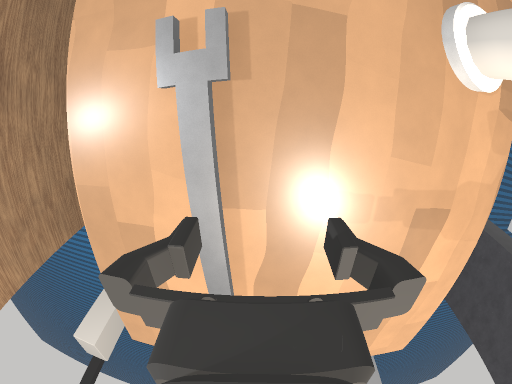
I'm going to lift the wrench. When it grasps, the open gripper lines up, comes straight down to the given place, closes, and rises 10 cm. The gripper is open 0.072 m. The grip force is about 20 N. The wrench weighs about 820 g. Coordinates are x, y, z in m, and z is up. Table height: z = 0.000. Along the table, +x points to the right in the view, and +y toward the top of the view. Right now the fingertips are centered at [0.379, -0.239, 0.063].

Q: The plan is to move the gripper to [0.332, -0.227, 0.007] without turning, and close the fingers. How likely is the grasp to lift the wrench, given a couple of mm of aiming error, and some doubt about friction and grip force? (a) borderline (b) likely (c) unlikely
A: b
